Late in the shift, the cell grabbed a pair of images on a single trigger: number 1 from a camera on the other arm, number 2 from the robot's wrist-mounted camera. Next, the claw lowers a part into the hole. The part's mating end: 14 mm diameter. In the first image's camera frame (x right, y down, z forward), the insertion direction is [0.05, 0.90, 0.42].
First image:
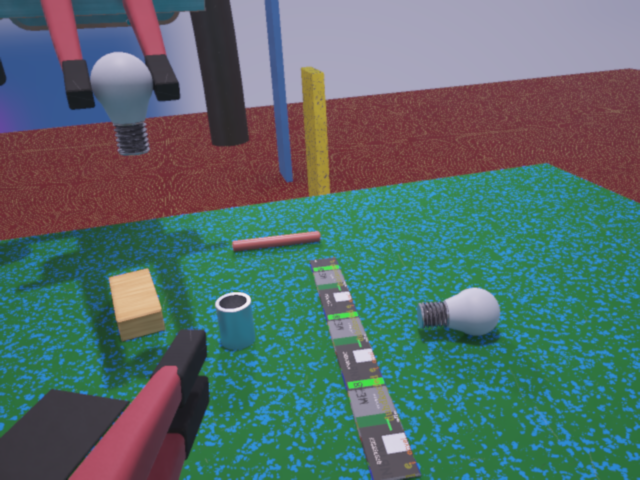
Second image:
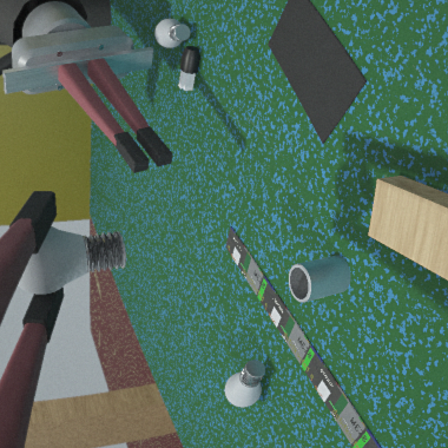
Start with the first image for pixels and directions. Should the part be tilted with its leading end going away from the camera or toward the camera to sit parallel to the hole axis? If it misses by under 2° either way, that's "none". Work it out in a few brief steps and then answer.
If it were straight, the part would be seen about 76° from end-on
It's seen about 76° from end-on
Its tail end leans 76 - 76 = 0°
So: none

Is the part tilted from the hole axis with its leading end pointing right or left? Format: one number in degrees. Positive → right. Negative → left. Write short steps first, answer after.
Leading end at [134, 151]
30 mm back along its center line: [122, 82]
If it were straight, that would be at [120, 82]
The difference has a component of 2.0 px right
At about 2.49 px/mm, that's 2.0 / 2.49 = 0.8 mm
Its tail end leans asin(0.8 / 30) = 2° that way, so its leading end points left
So: -2
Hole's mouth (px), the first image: [233, 301]
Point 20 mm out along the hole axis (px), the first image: [228, 268]
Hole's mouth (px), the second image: [298, 283]
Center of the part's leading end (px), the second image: [122, 249]
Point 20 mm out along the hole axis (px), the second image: [262, 291]
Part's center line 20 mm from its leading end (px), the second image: [67, 256]
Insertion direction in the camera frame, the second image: [0.95, -0.05, 0.31]
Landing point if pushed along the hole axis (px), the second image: [315, 222]
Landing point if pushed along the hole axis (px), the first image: [167, 313]

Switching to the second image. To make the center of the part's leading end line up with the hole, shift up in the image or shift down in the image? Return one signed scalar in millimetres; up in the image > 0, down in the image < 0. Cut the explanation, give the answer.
-25.5

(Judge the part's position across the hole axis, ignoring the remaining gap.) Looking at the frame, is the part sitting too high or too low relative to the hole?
Too high
